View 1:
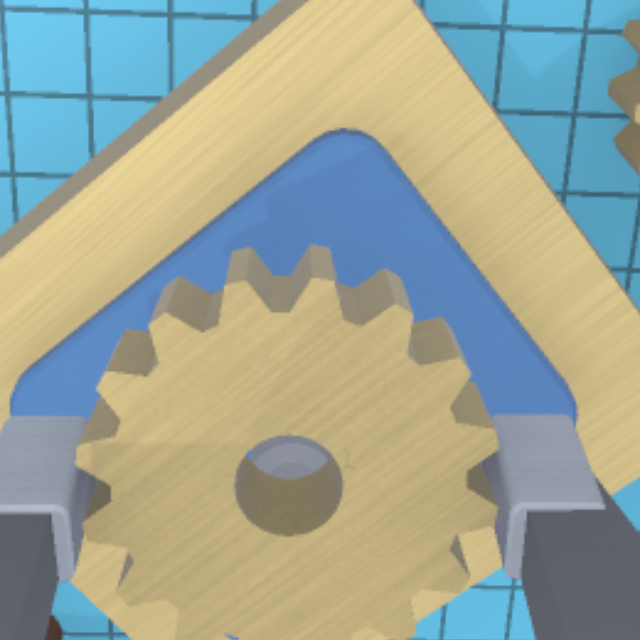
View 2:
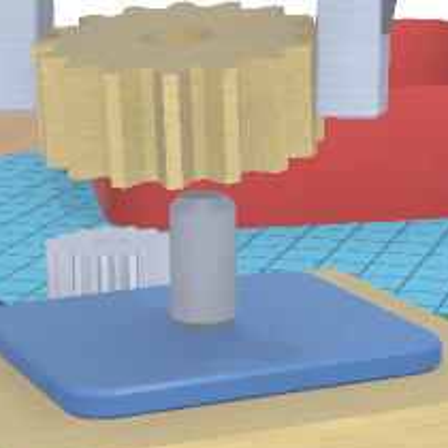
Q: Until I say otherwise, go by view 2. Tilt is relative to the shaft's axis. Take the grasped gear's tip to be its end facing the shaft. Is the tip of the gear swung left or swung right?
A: It's swung right.
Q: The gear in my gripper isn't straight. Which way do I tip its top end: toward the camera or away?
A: Away from the camera.
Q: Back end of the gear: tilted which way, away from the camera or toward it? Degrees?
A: Toward the camera, 7°
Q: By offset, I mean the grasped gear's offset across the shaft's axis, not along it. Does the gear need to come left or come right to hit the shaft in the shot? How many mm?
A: Right, 4 mm
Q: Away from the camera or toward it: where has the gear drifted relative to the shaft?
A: Toward it
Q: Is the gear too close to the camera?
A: Yes.
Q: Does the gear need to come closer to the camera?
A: No.
